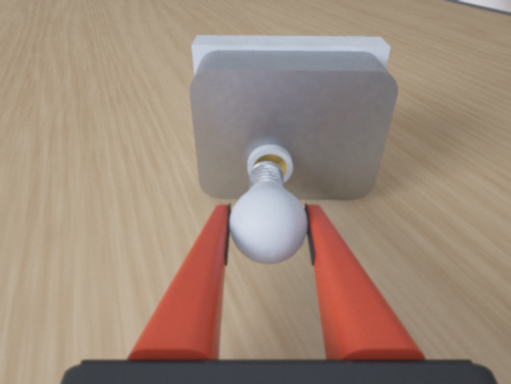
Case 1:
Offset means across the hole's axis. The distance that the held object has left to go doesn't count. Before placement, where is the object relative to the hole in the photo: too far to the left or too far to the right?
It's too far to the left.

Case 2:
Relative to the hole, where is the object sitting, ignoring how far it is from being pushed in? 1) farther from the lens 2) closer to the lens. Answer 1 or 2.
2

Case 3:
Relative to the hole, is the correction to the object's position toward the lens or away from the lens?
Away from the lens
